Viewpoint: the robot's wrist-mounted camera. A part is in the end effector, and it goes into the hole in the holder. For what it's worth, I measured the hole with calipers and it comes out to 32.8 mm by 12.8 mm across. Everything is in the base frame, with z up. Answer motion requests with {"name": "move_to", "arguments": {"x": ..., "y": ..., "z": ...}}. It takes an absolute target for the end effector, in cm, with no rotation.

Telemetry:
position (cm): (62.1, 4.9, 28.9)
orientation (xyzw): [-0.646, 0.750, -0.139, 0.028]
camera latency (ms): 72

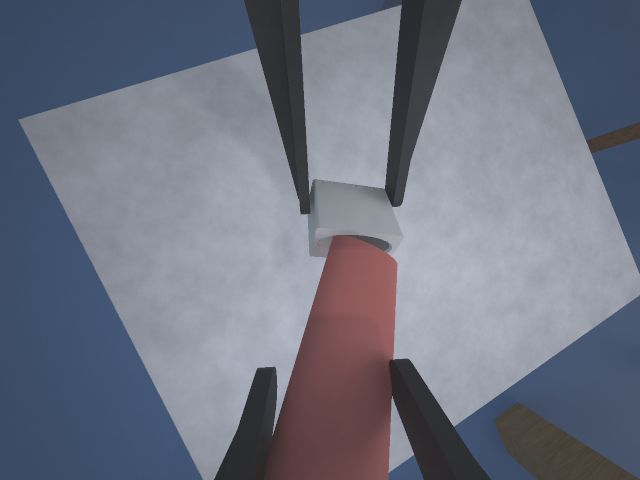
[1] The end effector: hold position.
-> {"name": "move_to", "arguments": {"x": 62.1, "y": 4.9, "z": 28.9}}
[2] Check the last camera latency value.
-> 72 ms
